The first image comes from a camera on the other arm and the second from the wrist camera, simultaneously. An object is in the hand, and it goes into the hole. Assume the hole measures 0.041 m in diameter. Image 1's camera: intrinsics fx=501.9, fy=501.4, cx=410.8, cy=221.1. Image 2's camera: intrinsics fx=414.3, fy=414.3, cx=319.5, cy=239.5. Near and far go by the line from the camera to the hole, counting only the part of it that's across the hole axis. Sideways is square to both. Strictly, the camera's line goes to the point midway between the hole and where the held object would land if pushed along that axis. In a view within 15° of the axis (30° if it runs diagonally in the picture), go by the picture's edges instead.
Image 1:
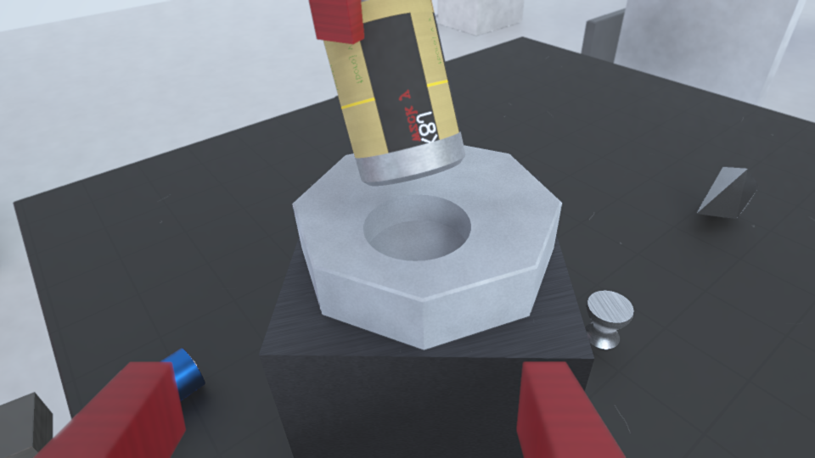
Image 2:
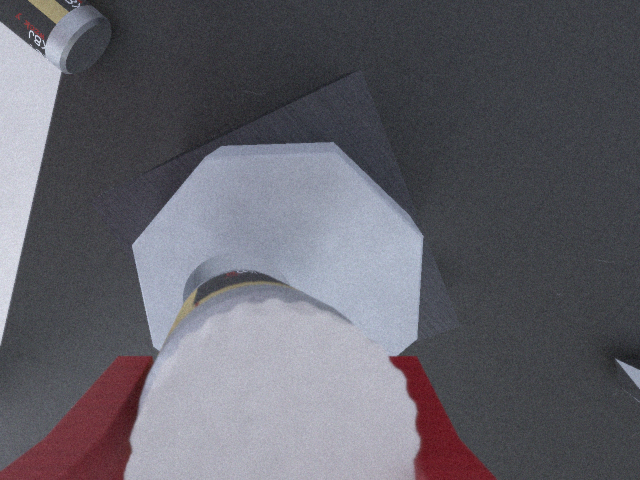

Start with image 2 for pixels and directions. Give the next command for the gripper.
Swing the object's tail end 7° to the left and 26° away from the viewer, pivoting on its leading end. Shift the object 3.0 mm to the left and 3.9 mm away from the viewer. Then guide it straight in.

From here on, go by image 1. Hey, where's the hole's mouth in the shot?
(417, 225)

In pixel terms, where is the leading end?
(414, 172)

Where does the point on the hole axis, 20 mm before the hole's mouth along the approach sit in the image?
(415, 180)

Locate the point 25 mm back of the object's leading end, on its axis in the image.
(397, 103)

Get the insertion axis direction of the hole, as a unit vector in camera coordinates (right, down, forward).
[0.03, 0.79, 0.61]

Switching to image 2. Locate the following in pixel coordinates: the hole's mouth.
(239, 304)

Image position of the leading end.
(240, 330)

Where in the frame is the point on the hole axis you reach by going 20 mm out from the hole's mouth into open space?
(227, 336)

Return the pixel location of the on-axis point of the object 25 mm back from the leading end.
(246, 348)

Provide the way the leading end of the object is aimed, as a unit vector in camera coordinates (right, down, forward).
[-0.26, 0.02, 0.97]

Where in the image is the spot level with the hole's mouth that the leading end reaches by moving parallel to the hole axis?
(250, 298)

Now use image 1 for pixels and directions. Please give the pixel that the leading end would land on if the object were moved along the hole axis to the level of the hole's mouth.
(415, 217)

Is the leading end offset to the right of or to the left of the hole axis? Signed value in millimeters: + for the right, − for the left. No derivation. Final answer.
-0.4
